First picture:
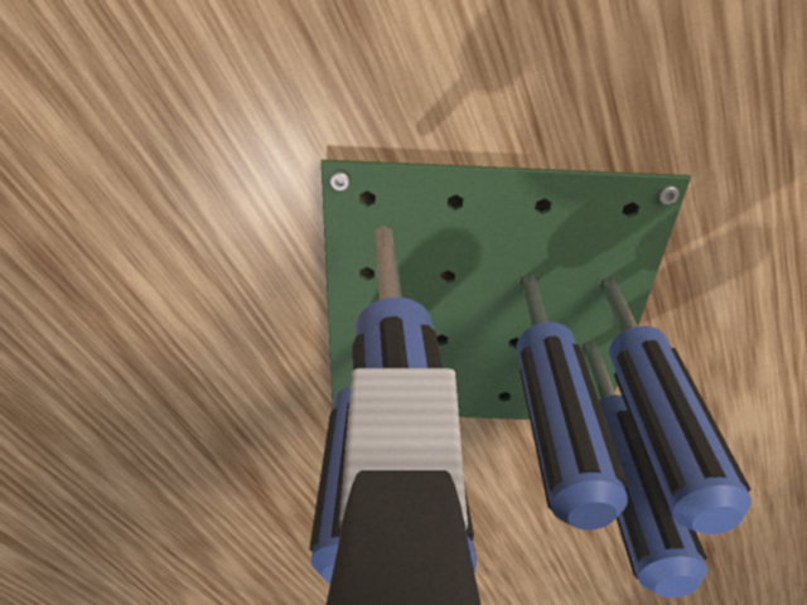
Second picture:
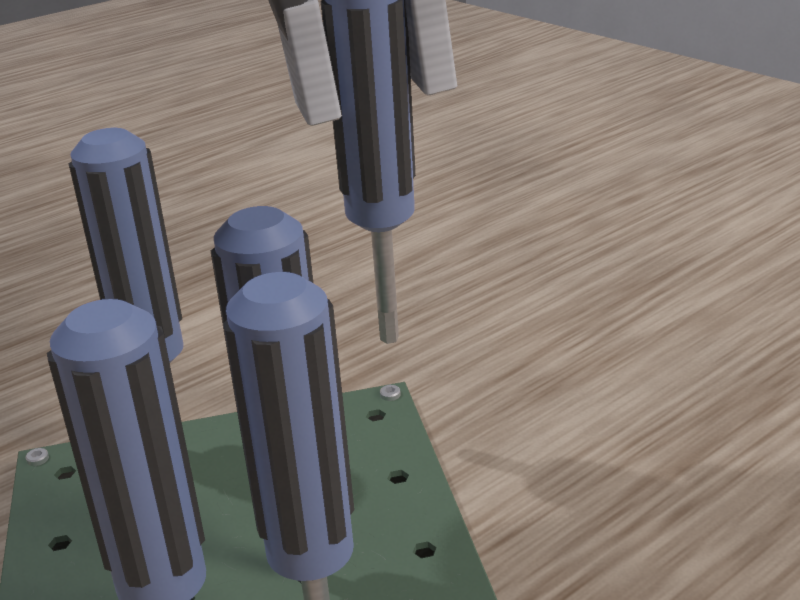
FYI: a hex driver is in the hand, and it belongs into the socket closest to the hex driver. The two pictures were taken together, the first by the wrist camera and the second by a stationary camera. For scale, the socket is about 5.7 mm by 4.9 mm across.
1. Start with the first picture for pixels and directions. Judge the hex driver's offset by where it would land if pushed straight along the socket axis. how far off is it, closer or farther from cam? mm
closer, 5 mm
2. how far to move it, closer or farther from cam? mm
farther, 5 mm
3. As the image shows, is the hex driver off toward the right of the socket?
Yes
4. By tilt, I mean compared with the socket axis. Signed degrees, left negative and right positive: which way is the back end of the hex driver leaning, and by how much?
+6°
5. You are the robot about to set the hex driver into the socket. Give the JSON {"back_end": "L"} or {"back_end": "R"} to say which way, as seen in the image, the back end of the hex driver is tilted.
{"back_end": "R"}
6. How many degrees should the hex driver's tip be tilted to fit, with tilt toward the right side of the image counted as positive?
6°
